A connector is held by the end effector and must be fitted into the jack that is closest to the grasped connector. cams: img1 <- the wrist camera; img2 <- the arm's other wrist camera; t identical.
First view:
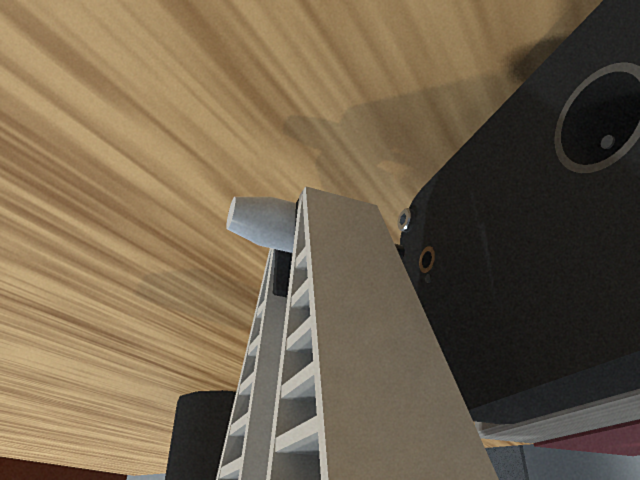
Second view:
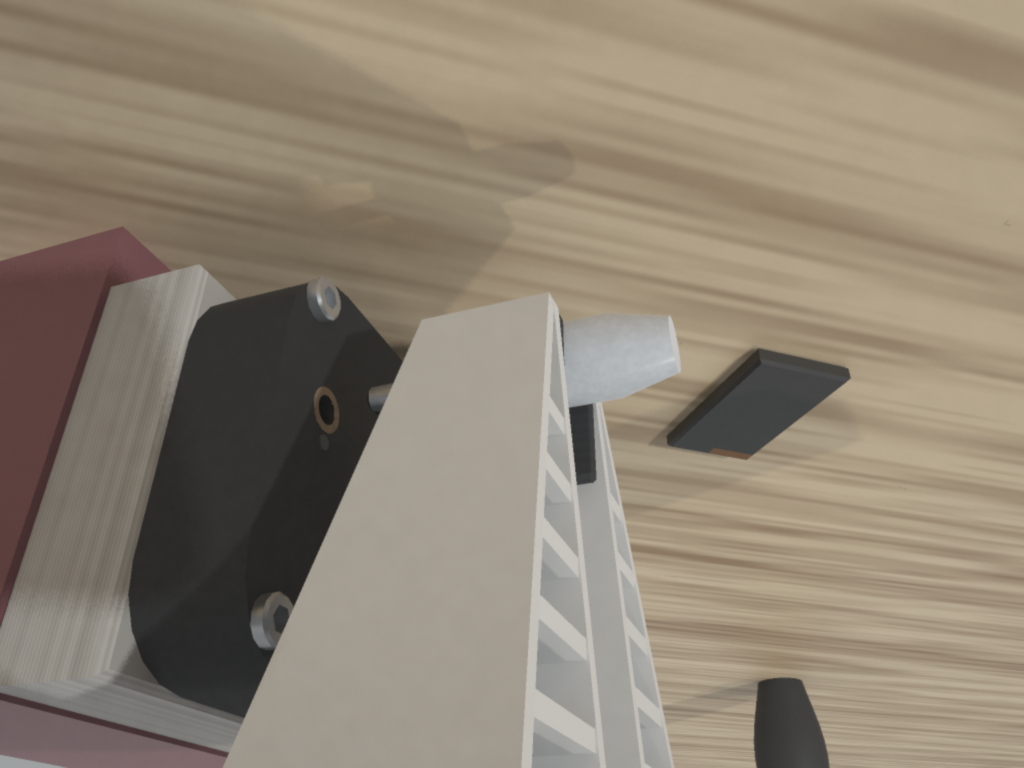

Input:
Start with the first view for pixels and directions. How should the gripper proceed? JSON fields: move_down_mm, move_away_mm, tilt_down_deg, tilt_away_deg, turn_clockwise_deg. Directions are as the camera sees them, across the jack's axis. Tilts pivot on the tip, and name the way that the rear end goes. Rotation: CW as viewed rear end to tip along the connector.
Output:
{"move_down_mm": 0.1, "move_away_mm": 0.0, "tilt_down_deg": 0, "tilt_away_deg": 0, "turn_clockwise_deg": 0}
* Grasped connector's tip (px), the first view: (402, 253)
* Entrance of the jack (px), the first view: (426, 259)
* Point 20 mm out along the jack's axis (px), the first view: (347, 241)
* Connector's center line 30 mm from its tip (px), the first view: (273, 223)
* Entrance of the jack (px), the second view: (326, 410)
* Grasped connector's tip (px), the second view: (371, 401)
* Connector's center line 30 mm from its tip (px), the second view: (599, 358)
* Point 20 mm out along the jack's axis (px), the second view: (469, 383)
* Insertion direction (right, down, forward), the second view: [-0.94, 0.17, 0.29]
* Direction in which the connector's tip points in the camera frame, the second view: [-0.94, 0.17, 0.29]
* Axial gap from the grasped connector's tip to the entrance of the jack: 7 mm
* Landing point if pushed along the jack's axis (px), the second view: (326, 409)
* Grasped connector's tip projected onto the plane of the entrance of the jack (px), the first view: (427, 259)
